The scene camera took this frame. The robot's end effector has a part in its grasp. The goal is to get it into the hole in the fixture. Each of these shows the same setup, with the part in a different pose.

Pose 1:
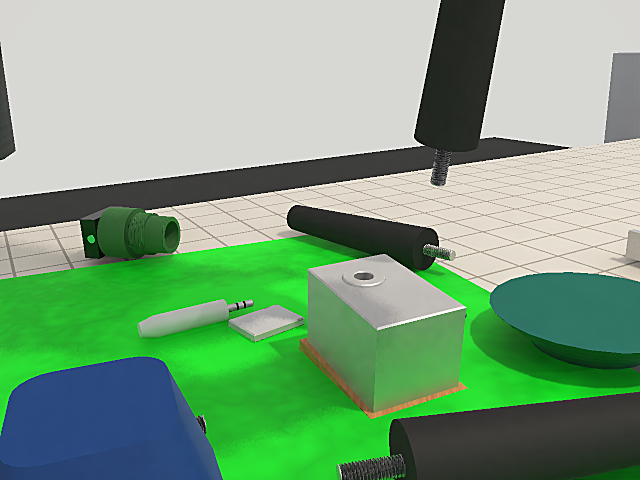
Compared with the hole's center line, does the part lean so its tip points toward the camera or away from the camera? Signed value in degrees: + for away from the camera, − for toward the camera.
7
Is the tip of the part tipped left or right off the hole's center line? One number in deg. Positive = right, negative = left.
-6
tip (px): (437, 183)
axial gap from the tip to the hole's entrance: 30.4 mm

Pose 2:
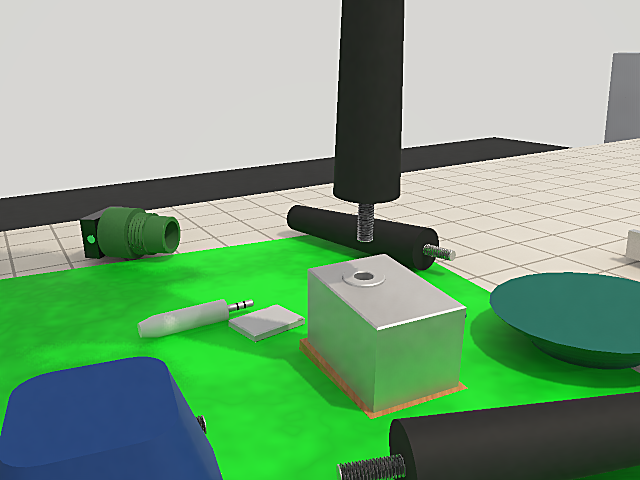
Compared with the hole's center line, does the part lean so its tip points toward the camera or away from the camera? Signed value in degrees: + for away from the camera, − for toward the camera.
0
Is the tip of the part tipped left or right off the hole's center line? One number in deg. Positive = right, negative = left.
0
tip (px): (364, 239)
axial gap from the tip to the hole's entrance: 14.5 mm

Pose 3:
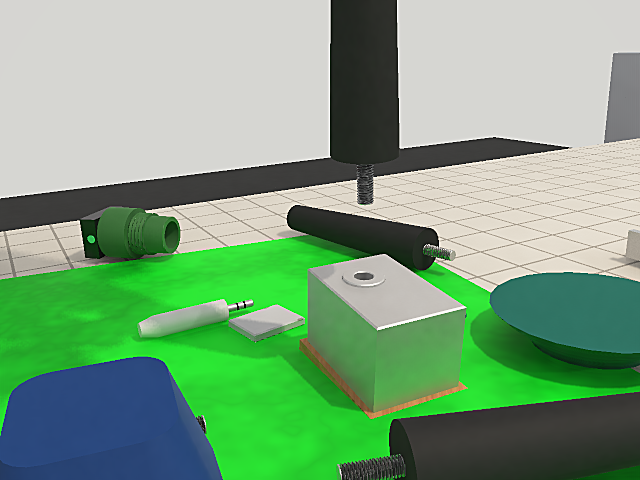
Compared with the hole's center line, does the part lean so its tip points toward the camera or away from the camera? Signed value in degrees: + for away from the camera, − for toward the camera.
2
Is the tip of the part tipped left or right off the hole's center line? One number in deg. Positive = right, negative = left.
2
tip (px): (365, 202)
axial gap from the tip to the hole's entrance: 29.0 mm

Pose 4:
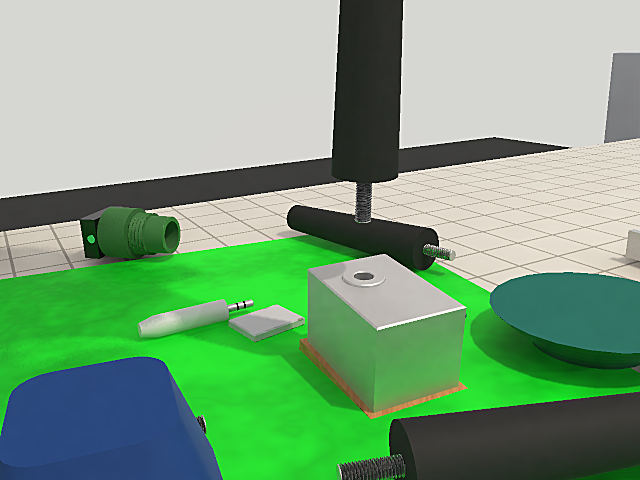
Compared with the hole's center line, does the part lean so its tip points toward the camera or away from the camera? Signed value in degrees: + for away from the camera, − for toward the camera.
0
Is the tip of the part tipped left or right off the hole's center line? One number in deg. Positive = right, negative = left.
0
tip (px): (362, 220)
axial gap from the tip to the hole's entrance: 21.2 mm

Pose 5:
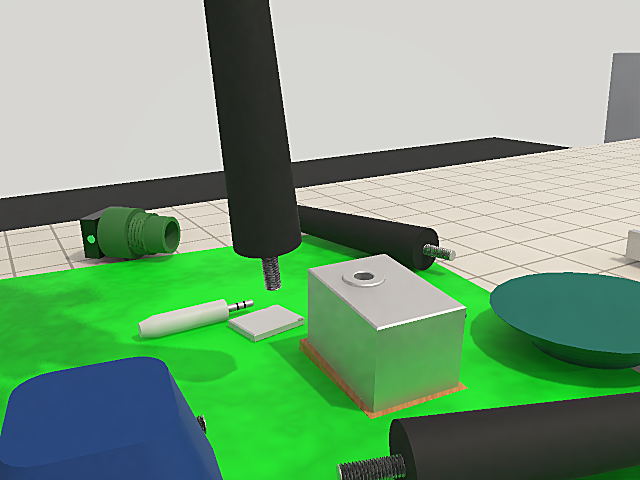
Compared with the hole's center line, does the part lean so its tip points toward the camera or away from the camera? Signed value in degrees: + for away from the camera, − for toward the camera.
3
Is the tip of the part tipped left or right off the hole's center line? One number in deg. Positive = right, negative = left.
5
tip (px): (273, 287)
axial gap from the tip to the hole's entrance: 0.4 mm

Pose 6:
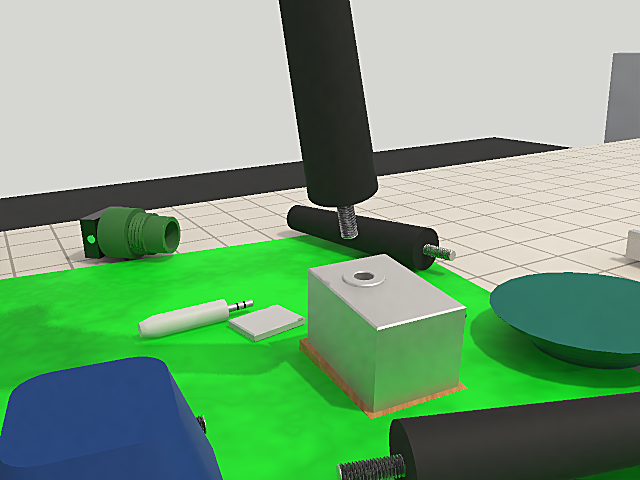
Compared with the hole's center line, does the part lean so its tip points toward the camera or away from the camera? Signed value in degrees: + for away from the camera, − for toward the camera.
10
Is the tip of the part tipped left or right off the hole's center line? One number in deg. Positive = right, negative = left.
9
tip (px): (349, 235)
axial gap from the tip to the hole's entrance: 19.5 mm

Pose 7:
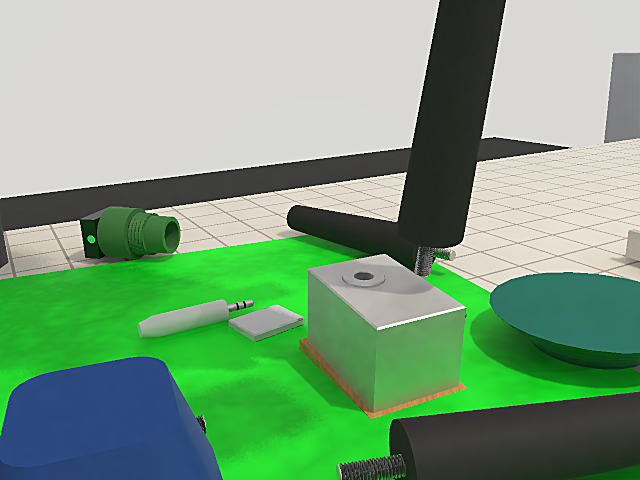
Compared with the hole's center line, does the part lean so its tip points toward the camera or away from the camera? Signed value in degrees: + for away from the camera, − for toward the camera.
7
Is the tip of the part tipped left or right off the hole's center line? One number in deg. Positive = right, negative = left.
-5
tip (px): (422, 273)
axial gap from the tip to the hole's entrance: 2.4 mm

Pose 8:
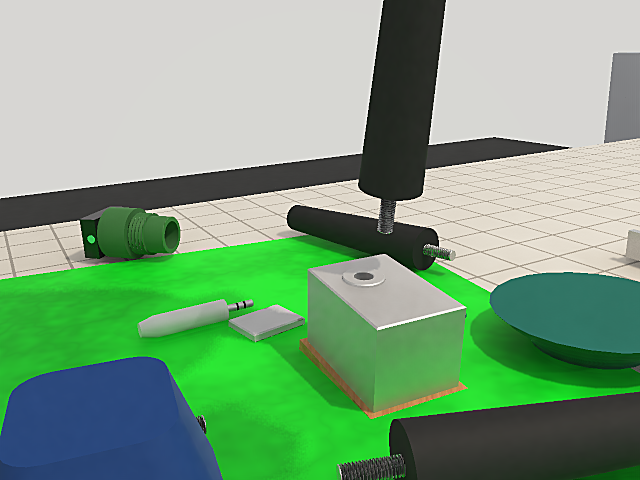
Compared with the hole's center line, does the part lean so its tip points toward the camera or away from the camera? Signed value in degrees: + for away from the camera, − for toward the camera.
5
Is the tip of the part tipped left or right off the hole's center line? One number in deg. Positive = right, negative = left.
-4
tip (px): (384, 230)
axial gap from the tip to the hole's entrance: 14.5 mm
